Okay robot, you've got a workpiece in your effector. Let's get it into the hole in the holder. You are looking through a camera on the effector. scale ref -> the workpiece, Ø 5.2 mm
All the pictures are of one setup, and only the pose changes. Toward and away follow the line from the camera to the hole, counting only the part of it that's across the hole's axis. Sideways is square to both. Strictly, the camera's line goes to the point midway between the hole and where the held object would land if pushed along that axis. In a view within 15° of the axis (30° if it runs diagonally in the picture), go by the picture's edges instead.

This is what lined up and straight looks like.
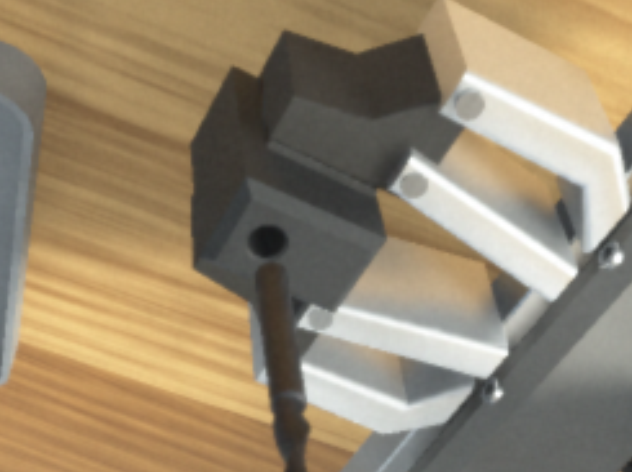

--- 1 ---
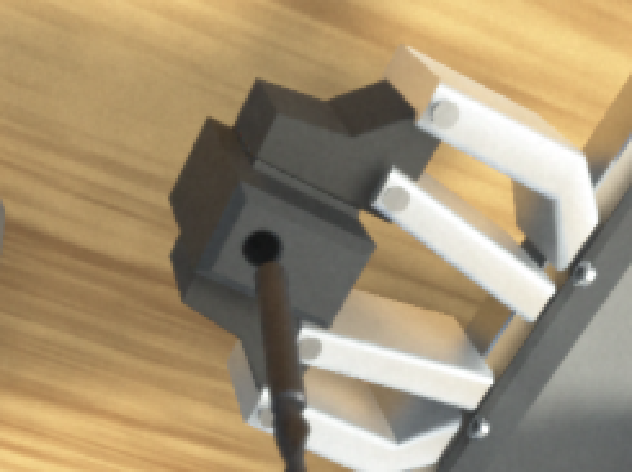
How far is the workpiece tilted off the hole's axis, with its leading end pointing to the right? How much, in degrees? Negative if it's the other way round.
10.5

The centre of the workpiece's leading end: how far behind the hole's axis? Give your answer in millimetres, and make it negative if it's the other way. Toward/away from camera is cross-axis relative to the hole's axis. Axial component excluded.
0

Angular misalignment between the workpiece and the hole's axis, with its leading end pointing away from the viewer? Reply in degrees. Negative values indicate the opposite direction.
-9.5

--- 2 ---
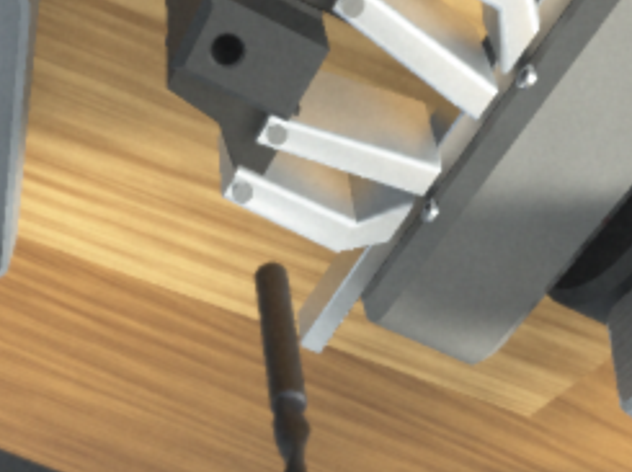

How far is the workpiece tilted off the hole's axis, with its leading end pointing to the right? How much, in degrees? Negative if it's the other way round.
0.0

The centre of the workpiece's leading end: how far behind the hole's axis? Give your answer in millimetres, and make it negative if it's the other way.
3

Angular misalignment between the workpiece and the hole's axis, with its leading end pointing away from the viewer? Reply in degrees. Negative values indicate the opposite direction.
0.0

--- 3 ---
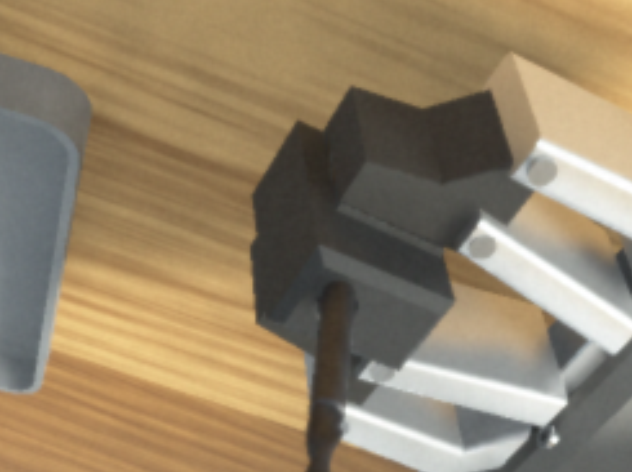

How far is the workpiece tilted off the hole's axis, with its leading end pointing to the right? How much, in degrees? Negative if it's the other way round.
8.9

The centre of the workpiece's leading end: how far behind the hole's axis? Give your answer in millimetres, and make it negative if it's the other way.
-3

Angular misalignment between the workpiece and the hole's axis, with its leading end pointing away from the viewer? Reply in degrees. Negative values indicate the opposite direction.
7.7

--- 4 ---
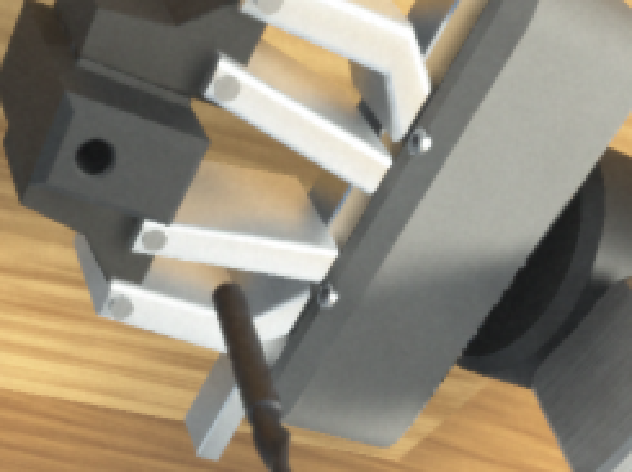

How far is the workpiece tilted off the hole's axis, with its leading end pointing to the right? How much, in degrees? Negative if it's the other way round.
5.2

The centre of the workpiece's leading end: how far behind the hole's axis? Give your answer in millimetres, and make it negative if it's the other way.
16

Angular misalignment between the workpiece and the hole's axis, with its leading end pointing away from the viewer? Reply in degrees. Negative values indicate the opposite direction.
4.2

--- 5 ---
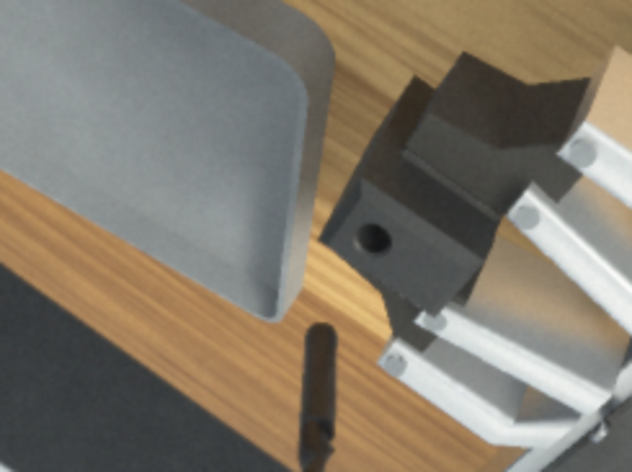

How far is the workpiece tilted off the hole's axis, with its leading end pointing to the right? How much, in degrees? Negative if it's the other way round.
-10.6

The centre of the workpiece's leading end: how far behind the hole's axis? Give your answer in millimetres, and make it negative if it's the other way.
-2

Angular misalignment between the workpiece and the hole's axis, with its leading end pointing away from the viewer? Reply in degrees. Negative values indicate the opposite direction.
18.7

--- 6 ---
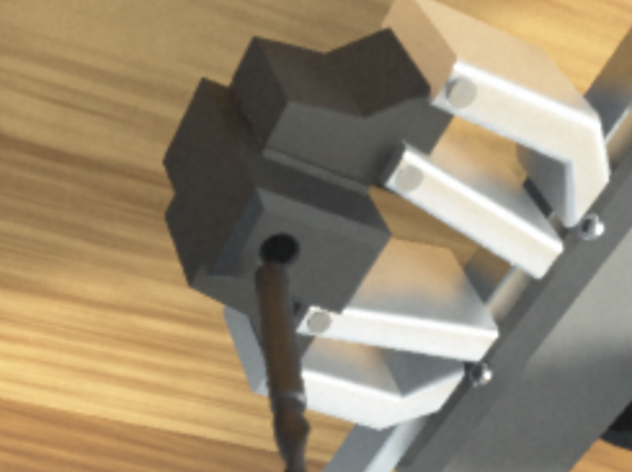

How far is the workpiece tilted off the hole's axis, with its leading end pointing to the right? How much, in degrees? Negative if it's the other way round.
10.1

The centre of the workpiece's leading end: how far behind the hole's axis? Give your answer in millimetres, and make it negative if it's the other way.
0

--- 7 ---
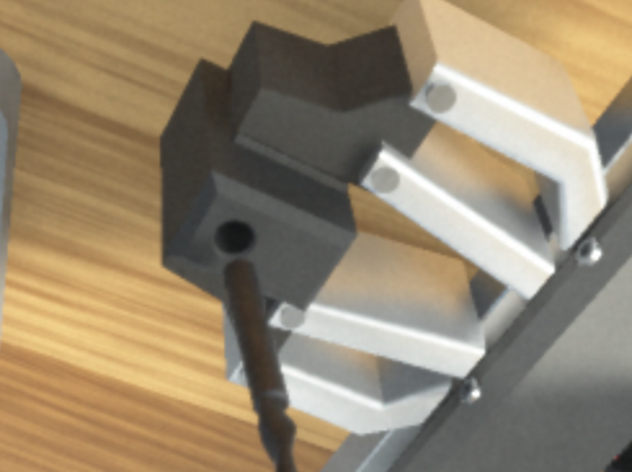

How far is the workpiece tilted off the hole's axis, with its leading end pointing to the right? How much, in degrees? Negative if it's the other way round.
-4.8

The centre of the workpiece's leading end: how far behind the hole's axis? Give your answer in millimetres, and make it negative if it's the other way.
2

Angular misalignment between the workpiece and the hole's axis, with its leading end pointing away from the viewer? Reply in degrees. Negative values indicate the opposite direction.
-1.5
